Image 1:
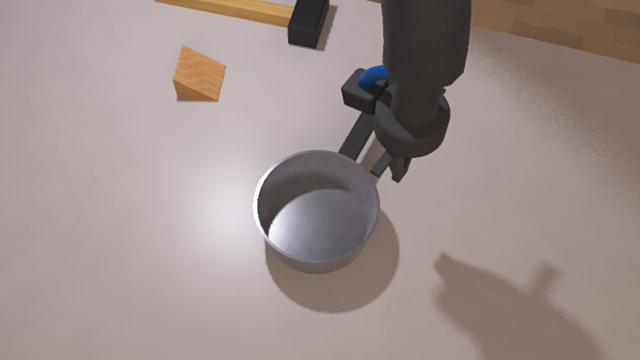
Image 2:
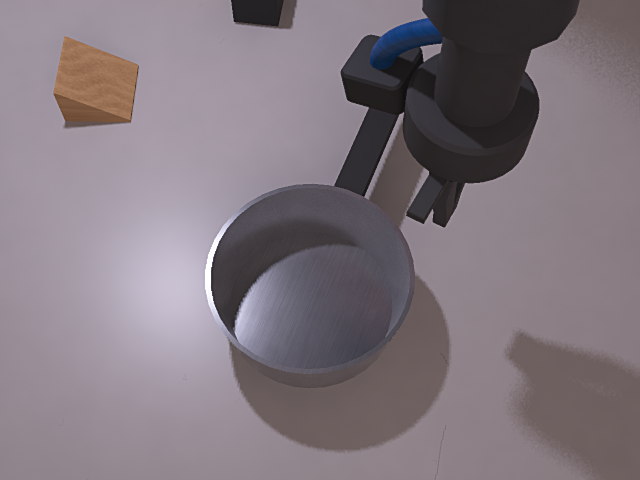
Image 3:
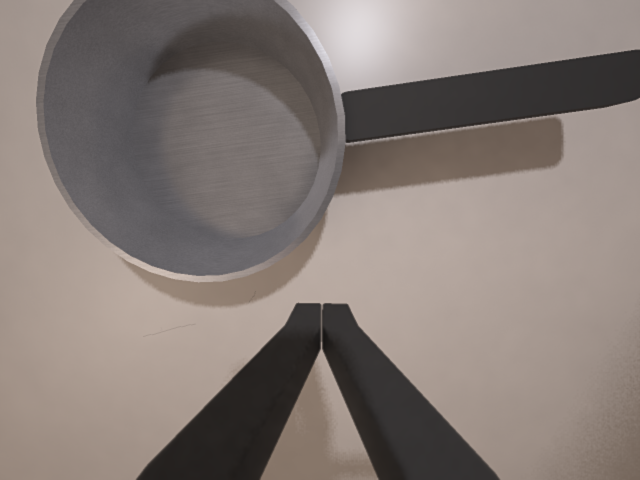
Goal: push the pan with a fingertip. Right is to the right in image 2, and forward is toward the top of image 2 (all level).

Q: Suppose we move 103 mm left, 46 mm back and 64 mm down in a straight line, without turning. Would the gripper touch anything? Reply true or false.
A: false
